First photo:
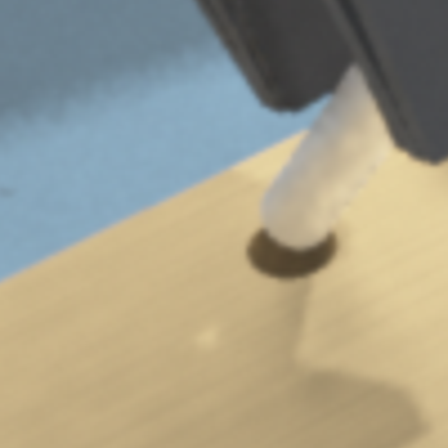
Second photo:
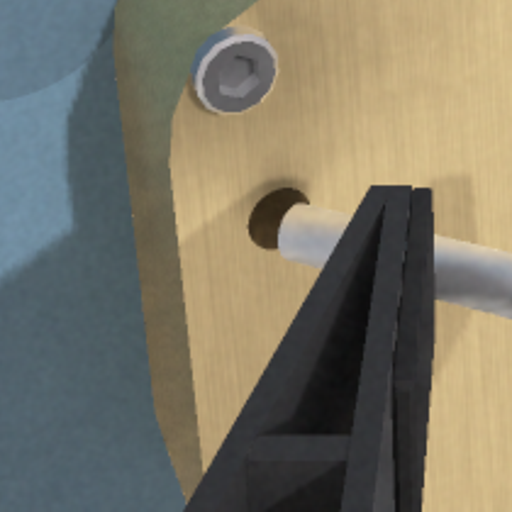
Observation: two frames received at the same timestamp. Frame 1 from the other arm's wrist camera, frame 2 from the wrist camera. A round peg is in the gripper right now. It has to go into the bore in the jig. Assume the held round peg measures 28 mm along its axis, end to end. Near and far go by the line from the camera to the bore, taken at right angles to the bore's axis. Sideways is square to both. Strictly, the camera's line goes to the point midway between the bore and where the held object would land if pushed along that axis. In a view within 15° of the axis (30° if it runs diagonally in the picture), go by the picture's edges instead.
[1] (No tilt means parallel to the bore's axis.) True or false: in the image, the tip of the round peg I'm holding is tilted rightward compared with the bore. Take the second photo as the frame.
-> False
